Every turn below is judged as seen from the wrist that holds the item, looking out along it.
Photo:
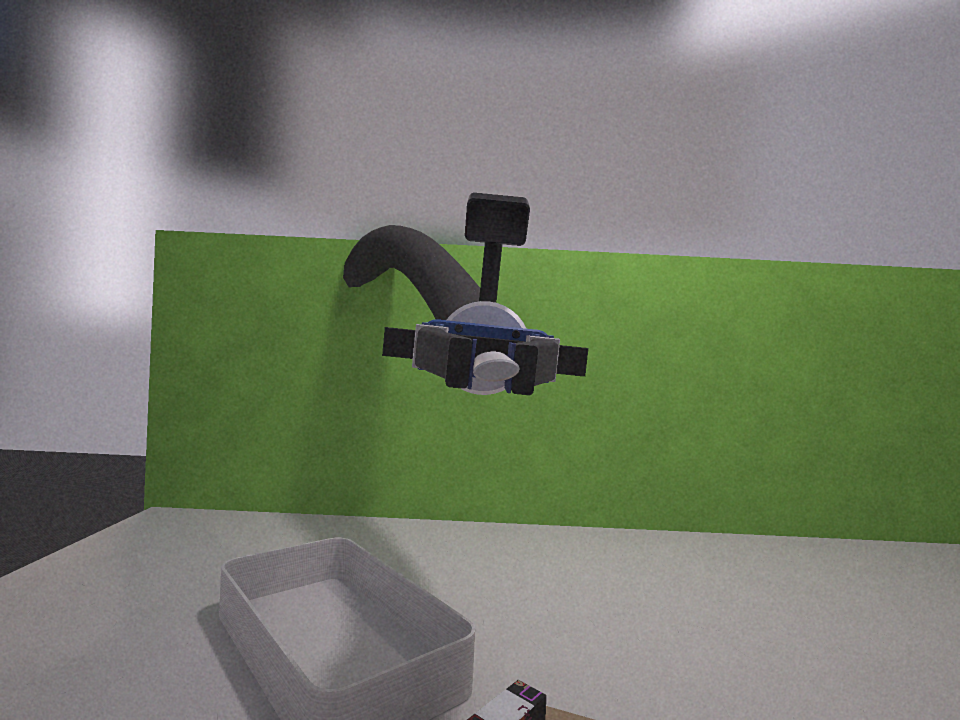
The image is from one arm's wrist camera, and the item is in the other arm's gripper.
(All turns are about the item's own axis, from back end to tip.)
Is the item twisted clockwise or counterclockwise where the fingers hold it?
clockwise
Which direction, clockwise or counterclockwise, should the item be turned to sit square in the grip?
counterclockwise
